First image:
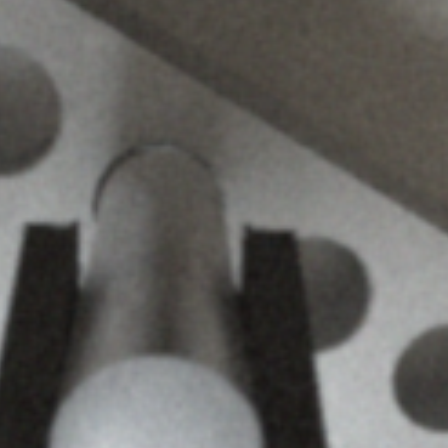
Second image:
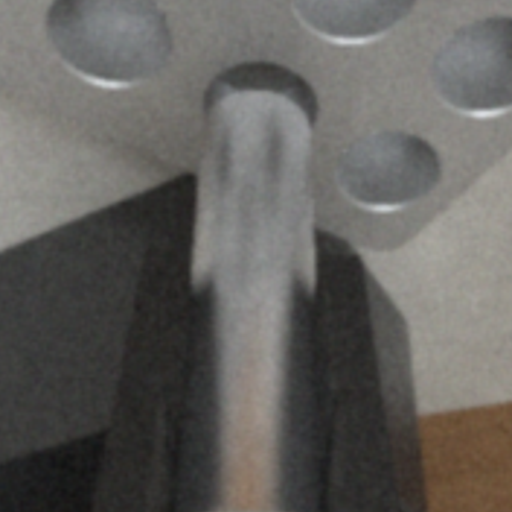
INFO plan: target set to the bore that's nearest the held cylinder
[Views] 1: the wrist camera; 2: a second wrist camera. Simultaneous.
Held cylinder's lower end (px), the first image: (161, 211)
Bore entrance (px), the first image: (158, 207)
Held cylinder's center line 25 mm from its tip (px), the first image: (160, 262)
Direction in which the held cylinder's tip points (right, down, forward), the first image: [-0.05, -0.35, 0.93]
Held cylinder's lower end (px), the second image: (256, 133)
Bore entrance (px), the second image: (259, 110)
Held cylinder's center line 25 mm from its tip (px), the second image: (254, 232)
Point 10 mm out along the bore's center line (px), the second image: (259, 146)
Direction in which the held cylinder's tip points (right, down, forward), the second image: [-0.02, -0.79, 0.61]
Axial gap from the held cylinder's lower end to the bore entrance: 5.4 mm
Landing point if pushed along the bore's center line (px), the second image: (256, 113)
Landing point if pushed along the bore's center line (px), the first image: (161, 202)
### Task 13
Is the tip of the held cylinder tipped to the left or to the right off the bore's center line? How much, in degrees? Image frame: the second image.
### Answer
0°
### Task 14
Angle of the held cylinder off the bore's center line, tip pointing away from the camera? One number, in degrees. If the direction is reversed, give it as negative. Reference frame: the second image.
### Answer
0
